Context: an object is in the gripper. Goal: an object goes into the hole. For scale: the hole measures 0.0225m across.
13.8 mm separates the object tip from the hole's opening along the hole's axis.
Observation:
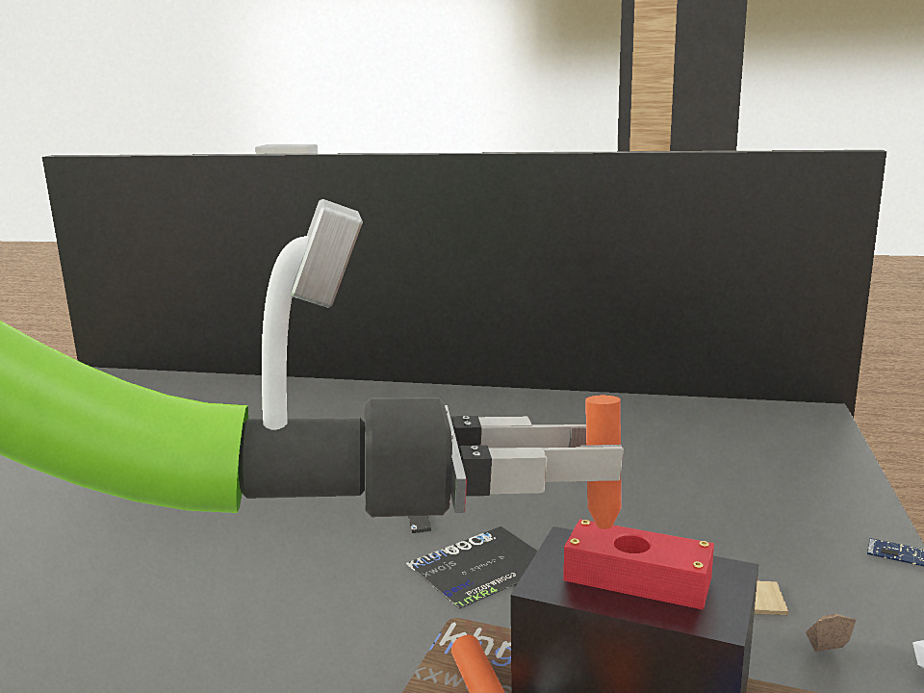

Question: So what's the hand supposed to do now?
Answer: Swing the object's upper end 2° right and 6° to the near side, pivoting on its tip. Shift the object 17.3 mm right and 5.1 mm to the far side. Then slide it straight in.
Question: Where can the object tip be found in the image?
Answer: (604, 526)
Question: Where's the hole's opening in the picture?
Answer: (631, 543)
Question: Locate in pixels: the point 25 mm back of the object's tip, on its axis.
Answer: (604, 488)
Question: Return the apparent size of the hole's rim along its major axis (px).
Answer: 36 px
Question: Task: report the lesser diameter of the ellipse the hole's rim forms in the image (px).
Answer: 18 px
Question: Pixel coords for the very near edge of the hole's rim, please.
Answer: (631, 552)
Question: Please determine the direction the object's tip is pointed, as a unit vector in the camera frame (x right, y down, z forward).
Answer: [0.04, 0.98, 0.20]
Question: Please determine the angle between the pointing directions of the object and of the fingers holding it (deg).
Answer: 86°
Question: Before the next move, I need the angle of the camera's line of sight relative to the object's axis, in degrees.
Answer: 67°
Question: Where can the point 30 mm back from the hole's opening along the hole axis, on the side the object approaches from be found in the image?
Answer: (633, 501)
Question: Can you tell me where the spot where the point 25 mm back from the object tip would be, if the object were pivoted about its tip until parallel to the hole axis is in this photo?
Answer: (605, 490)
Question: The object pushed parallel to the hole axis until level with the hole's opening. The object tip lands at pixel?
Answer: (604, 545)
